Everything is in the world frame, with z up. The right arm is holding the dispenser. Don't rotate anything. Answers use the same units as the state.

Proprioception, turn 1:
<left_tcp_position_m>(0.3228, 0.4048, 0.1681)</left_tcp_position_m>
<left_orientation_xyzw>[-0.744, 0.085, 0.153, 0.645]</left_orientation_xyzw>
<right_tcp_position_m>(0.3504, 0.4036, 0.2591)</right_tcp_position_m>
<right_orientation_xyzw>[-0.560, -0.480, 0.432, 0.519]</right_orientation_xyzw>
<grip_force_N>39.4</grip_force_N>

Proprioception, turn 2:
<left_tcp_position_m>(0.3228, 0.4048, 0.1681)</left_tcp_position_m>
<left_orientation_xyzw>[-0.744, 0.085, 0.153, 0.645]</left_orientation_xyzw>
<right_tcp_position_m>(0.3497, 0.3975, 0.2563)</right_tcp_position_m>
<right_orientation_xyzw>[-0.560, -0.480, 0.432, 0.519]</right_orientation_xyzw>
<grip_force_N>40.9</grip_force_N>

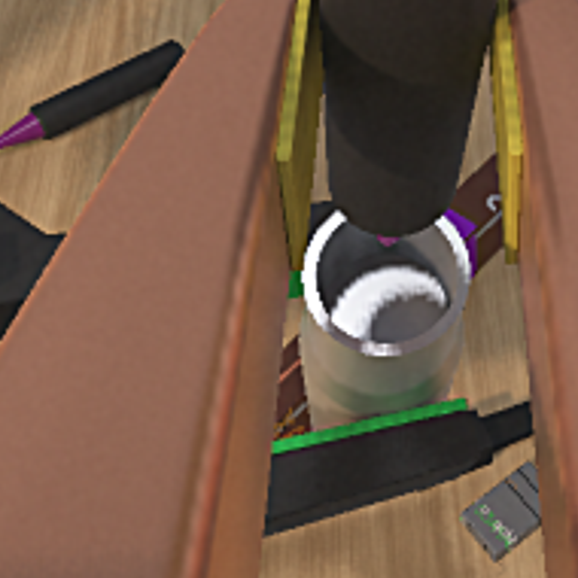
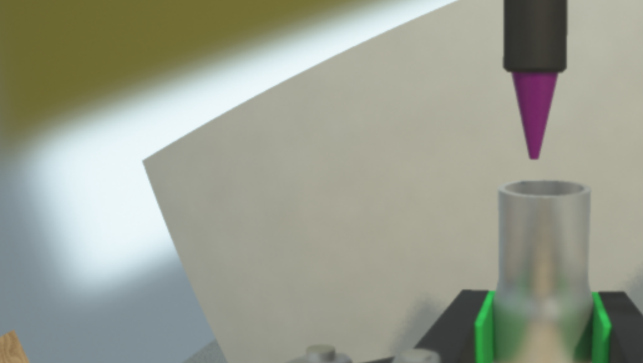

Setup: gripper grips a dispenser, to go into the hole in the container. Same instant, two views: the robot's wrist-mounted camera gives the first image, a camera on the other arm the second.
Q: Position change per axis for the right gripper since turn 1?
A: (-0.0007, -0.0061, -0.0028)

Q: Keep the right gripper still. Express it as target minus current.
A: (0.0000, 0.0000, 0.0000)
